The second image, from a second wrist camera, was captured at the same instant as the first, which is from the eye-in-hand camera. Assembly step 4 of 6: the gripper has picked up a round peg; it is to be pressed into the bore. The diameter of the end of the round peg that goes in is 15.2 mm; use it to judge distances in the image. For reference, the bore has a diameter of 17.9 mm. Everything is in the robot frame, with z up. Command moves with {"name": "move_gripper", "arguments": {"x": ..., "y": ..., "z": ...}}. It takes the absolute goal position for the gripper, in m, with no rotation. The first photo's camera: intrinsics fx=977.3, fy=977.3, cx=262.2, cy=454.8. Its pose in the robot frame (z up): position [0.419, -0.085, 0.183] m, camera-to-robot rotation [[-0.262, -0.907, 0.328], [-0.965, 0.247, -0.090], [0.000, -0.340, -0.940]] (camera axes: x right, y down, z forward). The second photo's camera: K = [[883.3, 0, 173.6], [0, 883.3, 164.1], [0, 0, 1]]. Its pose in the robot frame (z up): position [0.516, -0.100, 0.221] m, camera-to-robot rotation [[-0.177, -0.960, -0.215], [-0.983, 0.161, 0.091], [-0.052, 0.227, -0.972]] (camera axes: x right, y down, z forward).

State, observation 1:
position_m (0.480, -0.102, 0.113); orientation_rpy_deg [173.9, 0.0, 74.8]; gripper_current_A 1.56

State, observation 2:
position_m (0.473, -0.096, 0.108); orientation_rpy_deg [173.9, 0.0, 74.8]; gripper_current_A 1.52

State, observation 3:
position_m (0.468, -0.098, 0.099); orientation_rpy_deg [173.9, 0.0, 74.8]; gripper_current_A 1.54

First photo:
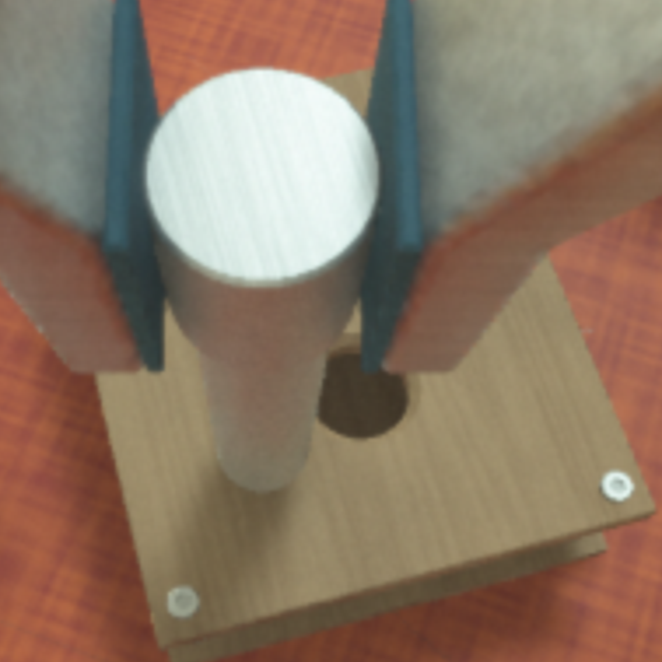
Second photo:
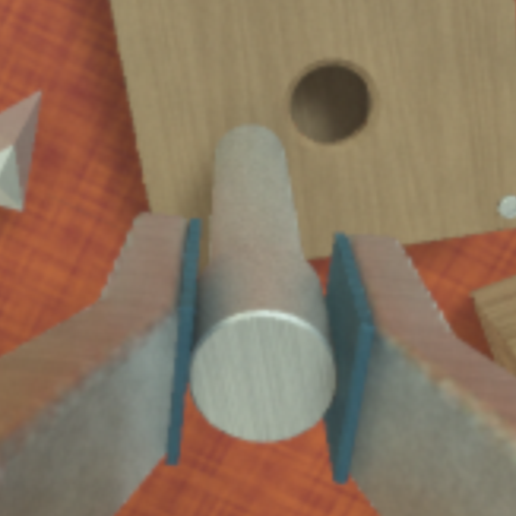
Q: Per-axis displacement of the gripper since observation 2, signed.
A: (-0.005, -0.002, -0.009)
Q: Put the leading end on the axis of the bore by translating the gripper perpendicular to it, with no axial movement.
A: {"name": "move_gripper", "arguments": {"x": 0.475, "y": -0.117, "z": 0.099}}
